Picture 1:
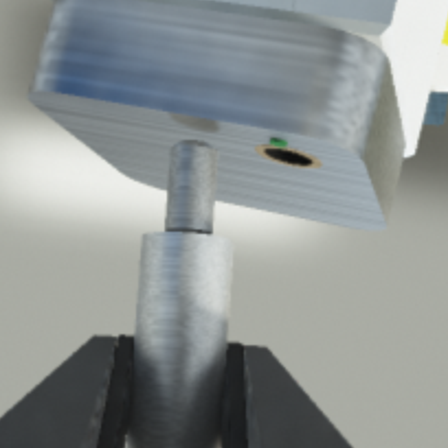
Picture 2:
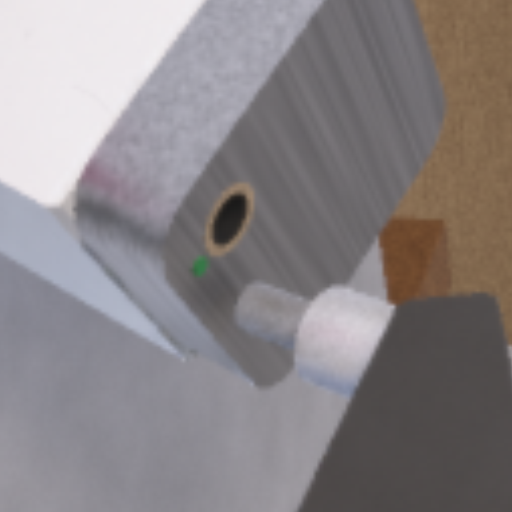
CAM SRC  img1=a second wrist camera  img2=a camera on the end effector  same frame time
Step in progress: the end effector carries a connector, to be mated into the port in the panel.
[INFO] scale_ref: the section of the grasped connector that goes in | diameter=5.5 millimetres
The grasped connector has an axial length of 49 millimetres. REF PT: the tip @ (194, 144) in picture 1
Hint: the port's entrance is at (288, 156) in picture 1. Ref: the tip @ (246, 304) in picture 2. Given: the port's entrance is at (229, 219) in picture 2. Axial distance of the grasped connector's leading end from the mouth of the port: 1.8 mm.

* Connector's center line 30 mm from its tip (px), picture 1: (176, 406)
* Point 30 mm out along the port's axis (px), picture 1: (224, 406)
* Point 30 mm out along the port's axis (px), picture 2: (477, 343)
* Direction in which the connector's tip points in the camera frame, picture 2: [-0.86, -0.27, 0.44]
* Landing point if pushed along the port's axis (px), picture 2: (233, 297)
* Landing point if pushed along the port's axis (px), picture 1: (198, 129)
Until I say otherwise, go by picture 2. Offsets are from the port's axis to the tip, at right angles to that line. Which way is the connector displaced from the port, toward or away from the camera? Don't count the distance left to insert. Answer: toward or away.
away
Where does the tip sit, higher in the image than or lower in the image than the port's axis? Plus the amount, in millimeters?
Lower, 7.1 mm
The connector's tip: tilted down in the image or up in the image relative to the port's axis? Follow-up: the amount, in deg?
Down, 5.7°
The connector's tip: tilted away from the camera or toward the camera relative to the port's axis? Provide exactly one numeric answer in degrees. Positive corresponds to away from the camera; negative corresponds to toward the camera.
+8.9
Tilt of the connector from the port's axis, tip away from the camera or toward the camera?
Away
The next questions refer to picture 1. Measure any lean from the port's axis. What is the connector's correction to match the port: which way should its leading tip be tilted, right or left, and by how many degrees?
Right, 10.5 degrees
